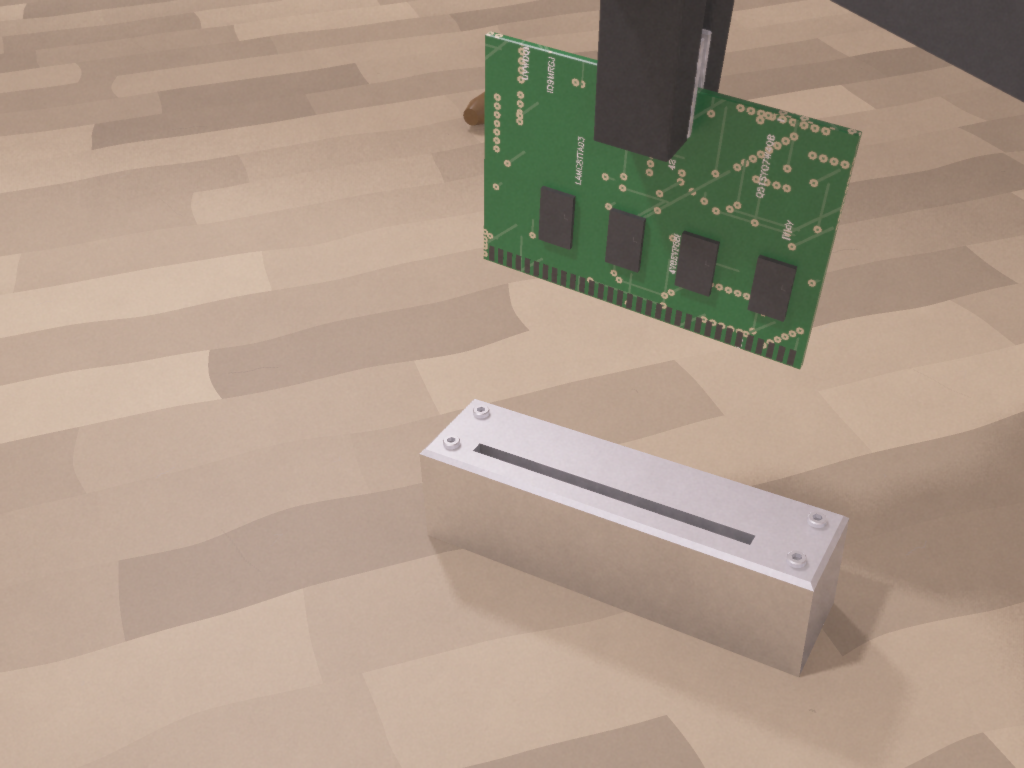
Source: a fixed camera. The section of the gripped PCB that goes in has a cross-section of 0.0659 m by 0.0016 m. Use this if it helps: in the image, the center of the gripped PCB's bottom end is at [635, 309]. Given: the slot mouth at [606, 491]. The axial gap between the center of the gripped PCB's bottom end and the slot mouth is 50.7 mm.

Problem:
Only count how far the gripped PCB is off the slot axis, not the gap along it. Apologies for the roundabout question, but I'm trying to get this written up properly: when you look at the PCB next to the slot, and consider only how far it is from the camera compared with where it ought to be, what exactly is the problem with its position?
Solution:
It's too close to the camera
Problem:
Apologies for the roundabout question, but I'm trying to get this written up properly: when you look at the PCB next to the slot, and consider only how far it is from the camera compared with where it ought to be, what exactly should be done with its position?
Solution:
Move it farther from the camera
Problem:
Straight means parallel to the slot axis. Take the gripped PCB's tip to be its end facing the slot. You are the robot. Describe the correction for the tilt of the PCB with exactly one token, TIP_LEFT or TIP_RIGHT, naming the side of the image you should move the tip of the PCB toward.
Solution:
TIP_RIGHT
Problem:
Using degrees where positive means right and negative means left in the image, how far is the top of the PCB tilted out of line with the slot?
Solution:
4°
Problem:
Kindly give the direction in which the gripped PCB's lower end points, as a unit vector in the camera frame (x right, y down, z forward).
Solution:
[-0.02, 0.74, 0.67]
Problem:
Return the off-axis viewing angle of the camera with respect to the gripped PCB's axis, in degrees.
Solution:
52
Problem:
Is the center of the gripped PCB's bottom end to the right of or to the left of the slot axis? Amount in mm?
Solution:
4.7 mm right
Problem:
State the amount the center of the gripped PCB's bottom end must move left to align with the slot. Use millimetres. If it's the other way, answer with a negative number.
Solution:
+4.7
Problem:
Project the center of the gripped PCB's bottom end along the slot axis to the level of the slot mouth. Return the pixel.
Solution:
[627, 510]
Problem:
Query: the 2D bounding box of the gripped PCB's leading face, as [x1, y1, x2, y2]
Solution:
[488, 257, 796, 368]
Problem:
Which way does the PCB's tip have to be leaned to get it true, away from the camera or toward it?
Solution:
Toward
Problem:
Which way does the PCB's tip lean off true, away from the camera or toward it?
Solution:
Away
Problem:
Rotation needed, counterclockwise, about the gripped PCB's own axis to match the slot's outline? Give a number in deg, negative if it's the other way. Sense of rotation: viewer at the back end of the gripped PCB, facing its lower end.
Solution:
-1
